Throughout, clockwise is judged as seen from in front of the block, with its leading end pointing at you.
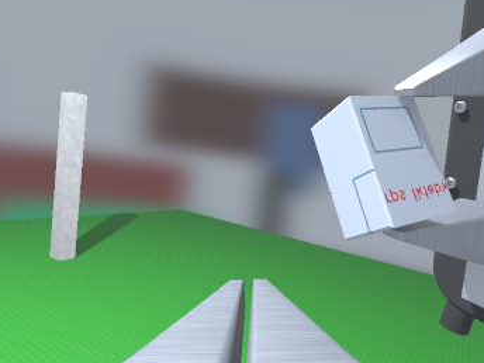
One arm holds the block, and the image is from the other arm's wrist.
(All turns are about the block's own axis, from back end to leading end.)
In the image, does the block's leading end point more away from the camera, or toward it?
Toward

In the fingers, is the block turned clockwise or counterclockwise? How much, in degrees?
Counterclockwise, 29°
